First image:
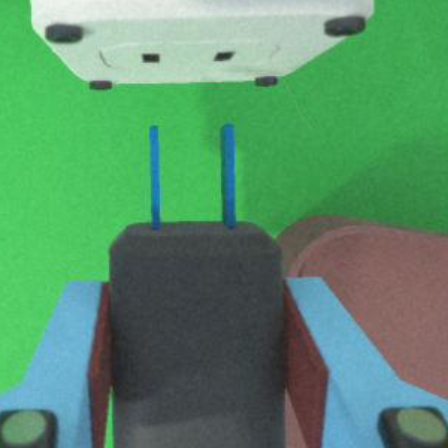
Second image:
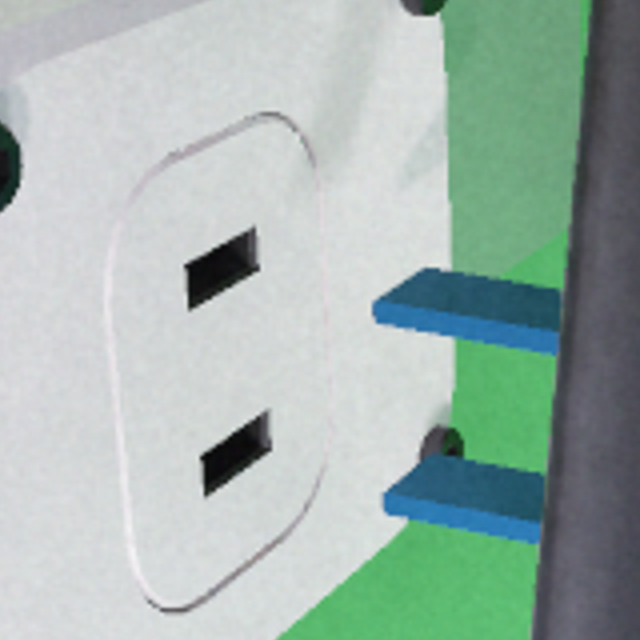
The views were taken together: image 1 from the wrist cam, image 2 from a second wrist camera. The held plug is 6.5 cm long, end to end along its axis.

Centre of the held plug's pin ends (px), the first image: (190, 125)
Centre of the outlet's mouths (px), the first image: (187, 57)
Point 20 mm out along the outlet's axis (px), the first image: (189, 172)
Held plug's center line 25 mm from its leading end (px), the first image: (193, 268)
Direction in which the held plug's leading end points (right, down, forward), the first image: [-0.02, -1.00, -0.01]
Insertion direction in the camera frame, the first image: [-0.02, -1.00, -0.01]
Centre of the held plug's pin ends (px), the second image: (399, 389)
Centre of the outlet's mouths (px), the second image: (230, 362)
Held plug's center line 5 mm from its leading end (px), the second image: (472, 403)
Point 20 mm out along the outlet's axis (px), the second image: (519, 415)
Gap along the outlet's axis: 11.9 mm
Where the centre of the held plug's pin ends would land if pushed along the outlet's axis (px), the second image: (230, 358)
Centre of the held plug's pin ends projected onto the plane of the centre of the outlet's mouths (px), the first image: (188, 57)
